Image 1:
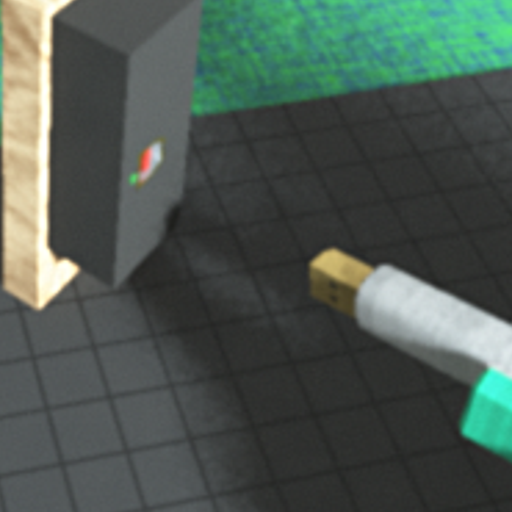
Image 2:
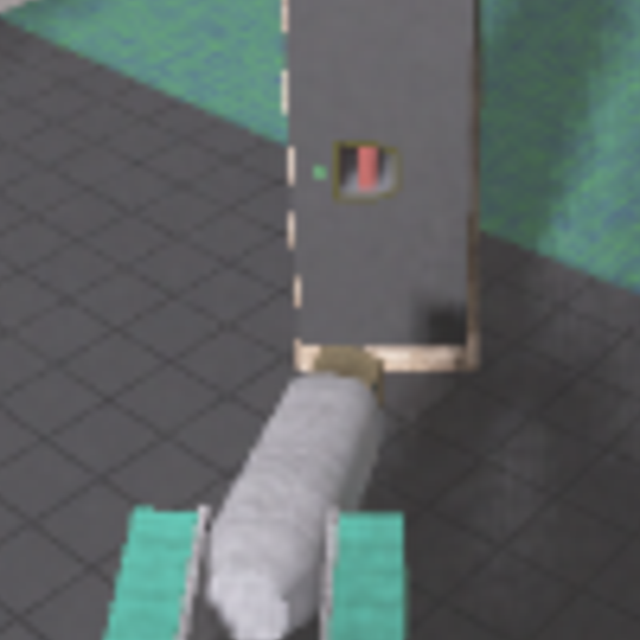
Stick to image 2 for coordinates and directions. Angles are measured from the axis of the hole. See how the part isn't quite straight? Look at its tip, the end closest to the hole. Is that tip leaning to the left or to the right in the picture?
Right
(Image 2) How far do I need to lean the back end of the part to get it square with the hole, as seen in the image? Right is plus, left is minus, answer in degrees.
9°
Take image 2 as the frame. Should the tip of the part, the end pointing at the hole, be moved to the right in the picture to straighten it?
No
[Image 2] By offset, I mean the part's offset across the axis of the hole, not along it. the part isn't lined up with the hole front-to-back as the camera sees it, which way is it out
back, away from the camera
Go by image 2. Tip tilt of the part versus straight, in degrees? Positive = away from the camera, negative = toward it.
+12°
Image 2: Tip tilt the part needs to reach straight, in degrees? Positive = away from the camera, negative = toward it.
-12°
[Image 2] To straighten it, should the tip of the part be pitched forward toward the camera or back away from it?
The tip should be pitched forward toward the camera.
